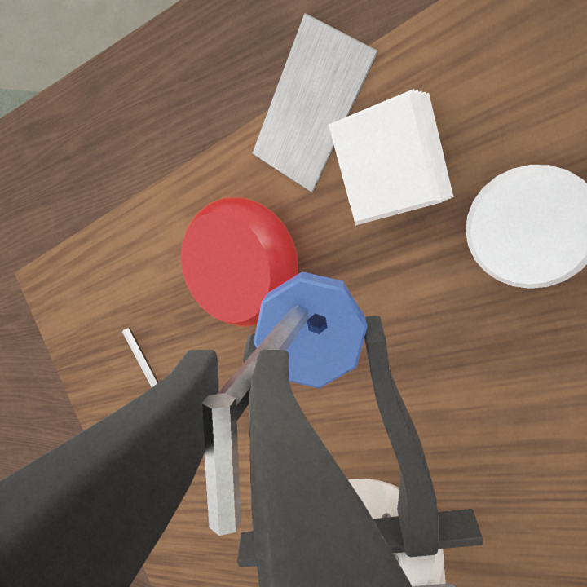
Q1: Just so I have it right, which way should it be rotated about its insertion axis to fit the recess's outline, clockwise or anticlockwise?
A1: Anticlockwise

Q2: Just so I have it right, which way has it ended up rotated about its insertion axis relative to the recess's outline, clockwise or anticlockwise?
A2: Clockwise

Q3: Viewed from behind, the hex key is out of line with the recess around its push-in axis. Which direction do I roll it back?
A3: Counterclockwise

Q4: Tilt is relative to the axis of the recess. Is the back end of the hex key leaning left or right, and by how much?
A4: Left, 8.6°

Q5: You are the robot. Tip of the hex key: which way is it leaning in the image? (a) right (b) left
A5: a

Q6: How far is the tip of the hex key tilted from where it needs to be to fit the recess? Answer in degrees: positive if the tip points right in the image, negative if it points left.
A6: +8.6°

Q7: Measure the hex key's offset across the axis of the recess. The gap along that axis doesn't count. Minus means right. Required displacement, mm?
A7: -6 mm

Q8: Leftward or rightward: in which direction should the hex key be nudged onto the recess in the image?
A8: Rightward

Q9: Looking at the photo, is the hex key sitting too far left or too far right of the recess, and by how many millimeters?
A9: Too far left, 6 mm

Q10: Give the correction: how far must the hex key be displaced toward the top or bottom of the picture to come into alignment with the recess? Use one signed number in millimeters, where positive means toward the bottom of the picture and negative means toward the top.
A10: +4 mm

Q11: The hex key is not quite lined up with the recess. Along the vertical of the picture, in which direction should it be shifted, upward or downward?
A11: Downward

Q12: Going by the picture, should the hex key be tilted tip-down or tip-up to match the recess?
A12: tip-down

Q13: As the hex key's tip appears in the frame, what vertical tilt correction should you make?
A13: Tip tilted down
